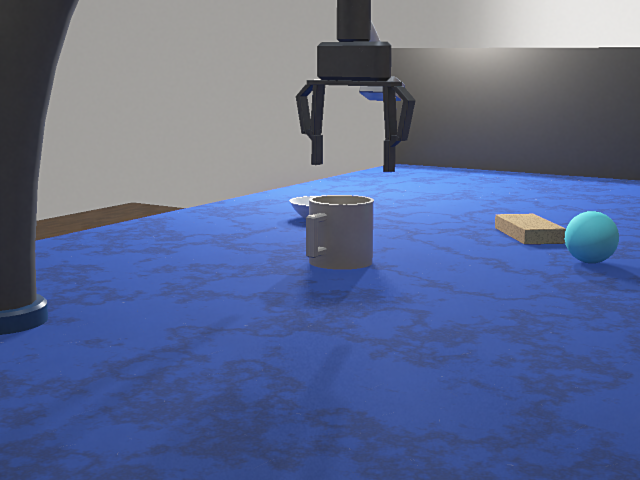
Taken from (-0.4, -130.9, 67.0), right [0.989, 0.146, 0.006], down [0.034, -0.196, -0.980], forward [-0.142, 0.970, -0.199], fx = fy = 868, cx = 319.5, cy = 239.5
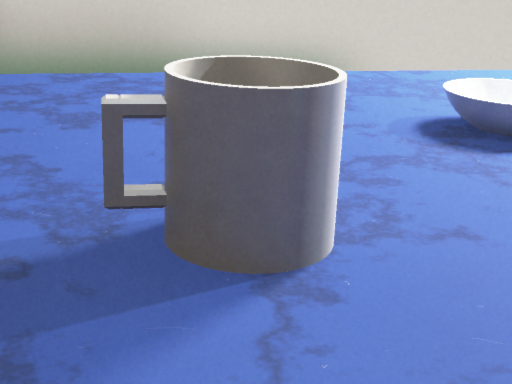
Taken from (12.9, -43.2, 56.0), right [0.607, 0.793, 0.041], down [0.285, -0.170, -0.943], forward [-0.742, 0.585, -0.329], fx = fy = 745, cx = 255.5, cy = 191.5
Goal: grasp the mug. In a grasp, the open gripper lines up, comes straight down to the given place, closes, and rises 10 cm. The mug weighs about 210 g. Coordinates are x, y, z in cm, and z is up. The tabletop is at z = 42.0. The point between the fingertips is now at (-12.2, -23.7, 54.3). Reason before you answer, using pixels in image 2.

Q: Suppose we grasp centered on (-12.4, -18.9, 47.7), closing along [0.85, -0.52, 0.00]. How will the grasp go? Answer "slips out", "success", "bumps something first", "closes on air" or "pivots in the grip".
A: Open fingertips: (313, 95) and (357, 149)
Their height above the table: 5.7 cm
Way in: clear.
The fingers overlap it by 2.4 cm from their tips.
They meet a corner or a slope.
That's too steep for friction to hold.
Answer: slips out
